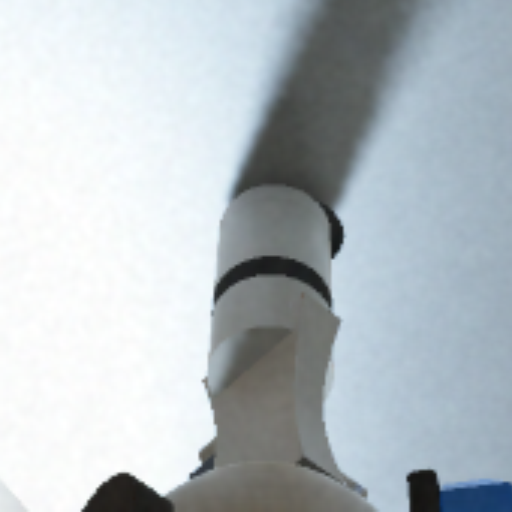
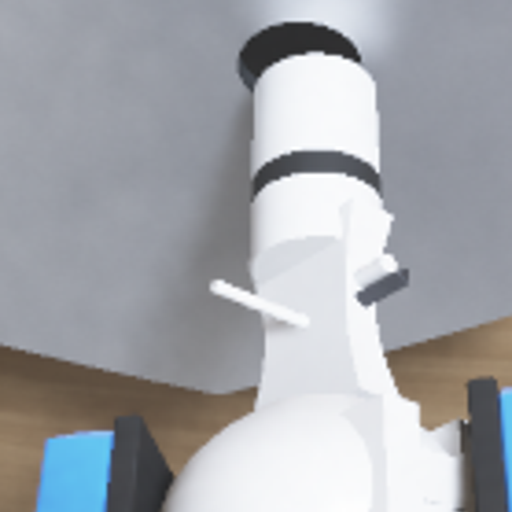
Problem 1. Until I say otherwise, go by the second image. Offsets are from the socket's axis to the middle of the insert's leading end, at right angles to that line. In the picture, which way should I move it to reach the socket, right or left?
left
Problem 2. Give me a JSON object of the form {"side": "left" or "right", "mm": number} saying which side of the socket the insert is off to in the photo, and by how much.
{"side": "right", "mm": 1.4}
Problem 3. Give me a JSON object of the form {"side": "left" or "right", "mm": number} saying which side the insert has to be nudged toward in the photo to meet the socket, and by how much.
{"side": "left", "mm": 1.4}
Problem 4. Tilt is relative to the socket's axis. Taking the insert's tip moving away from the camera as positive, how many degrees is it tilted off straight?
-8°
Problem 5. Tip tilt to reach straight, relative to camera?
8° away from the camera.
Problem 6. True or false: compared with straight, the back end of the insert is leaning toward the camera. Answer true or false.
false
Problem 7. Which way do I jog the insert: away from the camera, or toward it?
toward
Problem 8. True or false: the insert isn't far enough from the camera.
False
